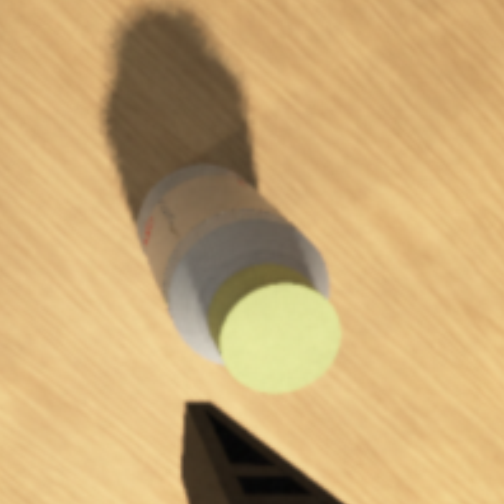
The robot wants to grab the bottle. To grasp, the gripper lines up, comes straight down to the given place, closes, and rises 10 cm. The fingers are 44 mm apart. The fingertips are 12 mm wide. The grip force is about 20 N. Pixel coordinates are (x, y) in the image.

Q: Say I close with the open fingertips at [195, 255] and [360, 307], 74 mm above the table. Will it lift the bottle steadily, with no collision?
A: Yes
